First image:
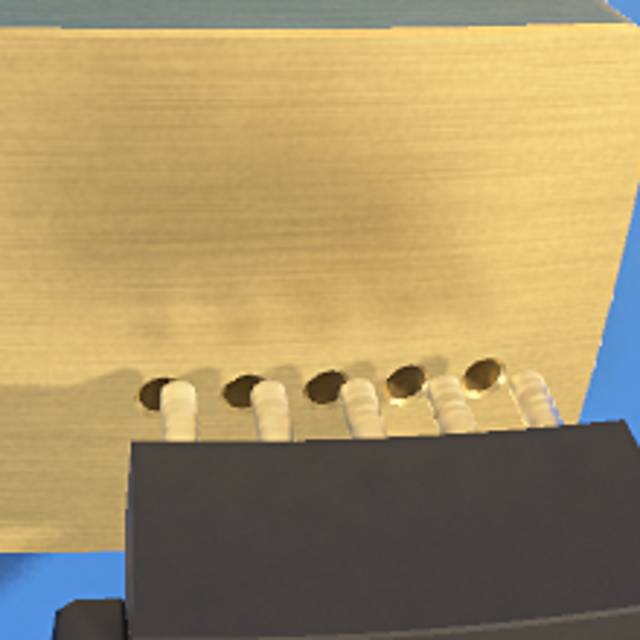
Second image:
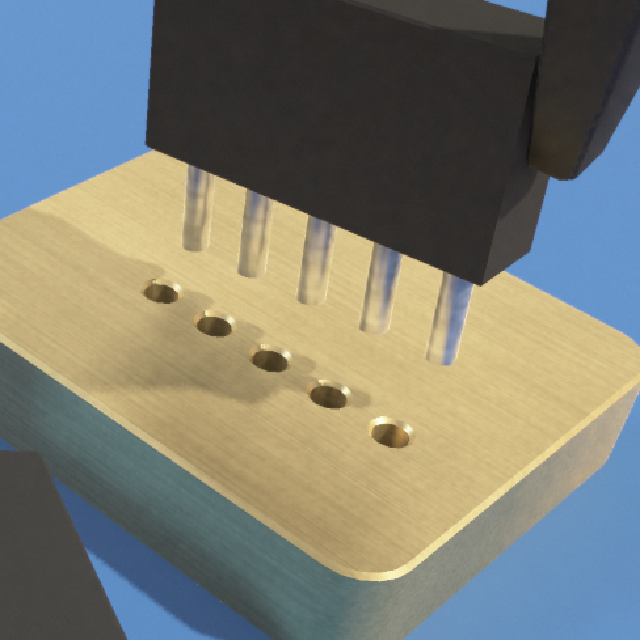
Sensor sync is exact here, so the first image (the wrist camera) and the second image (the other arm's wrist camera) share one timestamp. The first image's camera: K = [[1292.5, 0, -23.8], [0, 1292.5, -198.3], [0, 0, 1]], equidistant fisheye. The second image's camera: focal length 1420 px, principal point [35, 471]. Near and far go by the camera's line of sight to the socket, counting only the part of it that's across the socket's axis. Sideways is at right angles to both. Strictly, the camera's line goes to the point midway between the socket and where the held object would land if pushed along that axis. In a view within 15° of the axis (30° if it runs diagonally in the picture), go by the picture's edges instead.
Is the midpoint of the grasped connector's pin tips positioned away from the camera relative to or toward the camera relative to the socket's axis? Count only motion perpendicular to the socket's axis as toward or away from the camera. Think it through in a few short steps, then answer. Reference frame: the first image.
The first image: leading end at [356, 392], socket at [328, 390]
The second image: leading end at [310, 298], socket at [270, 358]
Let g be the gap along the axis, d the offset away from the first image's camera, and s the offset to the right in the first image
s ≈ 2.3 mm
In the first image it looks 1.1 mm out along the axis: 0.64 g + 0.77 d - 0.01 s = 1.1
In the second image it looks 7.2 mm out along the axis: 0.81 g - 0.59 d - 0.05 s = 7.2
Solving: g = 6.3 mm, d = -3.8 mm
So: toward
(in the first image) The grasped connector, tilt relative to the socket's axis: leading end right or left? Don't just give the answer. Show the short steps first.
Leading end at [356, 392]
20 mm back along its center line: [396, 540]
If it were straight, that would be at [419, 538]
The difference has a component of 21.9 px left
At about 13.2 px/mm, that's 21.9 / 13.2 = 1.7 mm
Its rear end leans asin(1.7 / 20) = 5° that way, so its leading end points right
So: right
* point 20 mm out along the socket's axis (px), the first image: [382, 527]
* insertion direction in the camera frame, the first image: [0.00, -0.18, 0.98]
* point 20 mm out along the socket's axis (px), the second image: [308, 199]
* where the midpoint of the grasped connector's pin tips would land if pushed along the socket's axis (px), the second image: [298, 344]
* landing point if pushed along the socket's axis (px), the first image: [339, 353]
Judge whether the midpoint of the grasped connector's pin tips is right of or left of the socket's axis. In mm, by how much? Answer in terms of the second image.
2.6 mm right
